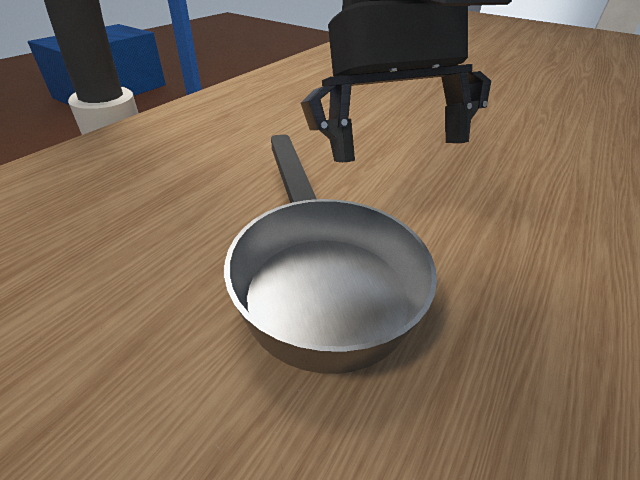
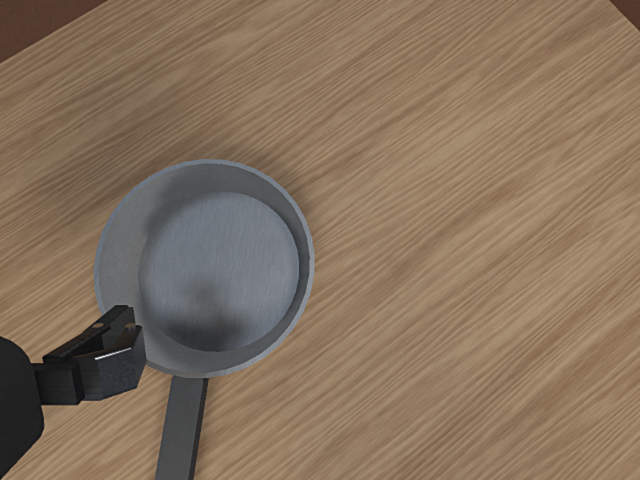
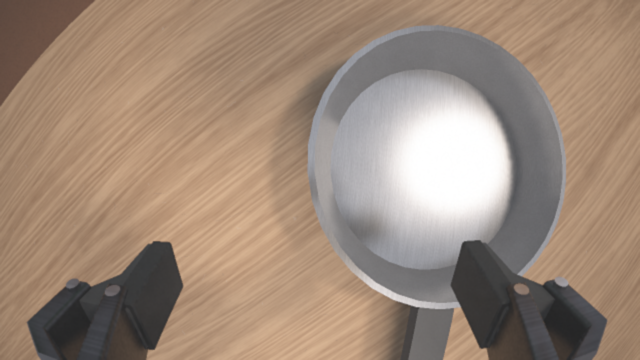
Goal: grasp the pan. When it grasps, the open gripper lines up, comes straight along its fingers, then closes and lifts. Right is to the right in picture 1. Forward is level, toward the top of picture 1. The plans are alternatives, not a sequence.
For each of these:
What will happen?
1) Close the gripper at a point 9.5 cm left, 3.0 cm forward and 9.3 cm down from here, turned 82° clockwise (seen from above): A finger hits the pan on the way in.
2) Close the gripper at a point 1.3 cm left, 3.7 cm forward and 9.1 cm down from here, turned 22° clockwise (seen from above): A finger hits the pan on the way in.
